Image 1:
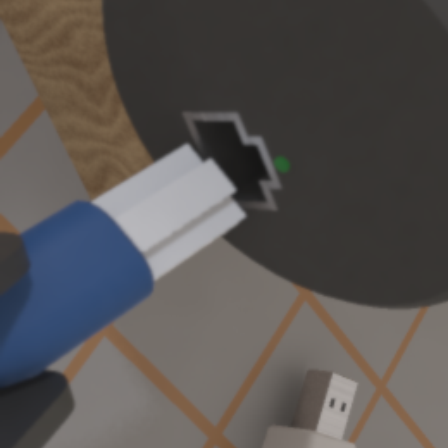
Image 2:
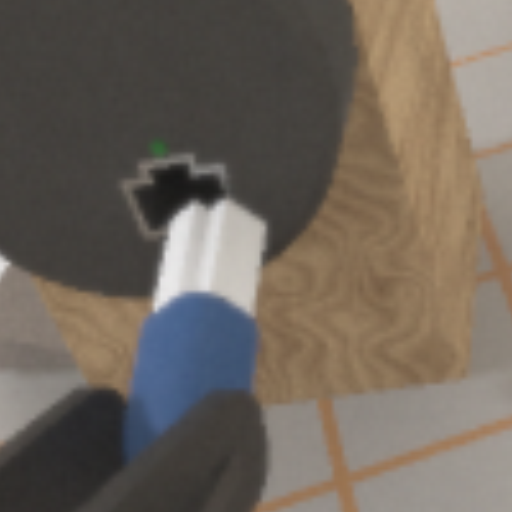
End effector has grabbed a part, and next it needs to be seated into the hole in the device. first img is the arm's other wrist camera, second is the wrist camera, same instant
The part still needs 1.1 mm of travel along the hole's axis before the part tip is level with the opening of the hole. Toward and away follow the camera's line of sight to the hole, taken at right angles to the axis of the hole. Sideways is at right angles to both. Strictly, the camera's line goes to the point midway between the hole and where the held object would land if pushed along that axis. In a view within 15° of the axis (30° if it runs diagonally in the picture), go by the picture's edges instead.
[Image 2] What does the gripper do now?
Tilt the part's back end 5 degrees left and 7 degrees towards the camera, pivoting on its leading end. Turn it 30 degrees clockwise, as seen from its back end. Move the part 0.0054 m left and 0.0018 m towards the camera. Then guide it straight in.
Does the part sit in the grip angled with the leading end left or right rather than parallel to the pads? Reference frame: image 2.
Left
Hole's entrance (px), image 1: [230, 161]
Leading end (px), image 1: [208, 187]
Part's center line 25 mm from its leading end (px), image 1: [40, 296]
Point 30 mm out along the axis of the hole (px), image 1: [50, 298]
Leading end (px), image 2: [217, 231]
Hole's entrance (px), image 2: [182, 201]
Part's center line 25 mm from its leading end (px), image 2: [189, 398]
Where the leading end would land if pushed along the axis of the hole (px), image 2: [219, 225]
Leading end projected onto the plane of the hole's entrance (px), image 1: [214, 183]
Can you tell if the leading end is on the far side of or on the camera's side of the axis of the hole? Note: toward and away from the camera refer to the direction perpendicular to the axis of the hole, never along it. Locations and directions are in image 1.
Far side
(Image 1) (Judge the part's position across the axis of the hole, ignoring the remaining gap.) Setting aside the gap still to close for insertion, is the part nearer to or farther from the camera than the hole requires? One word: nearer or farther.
farther
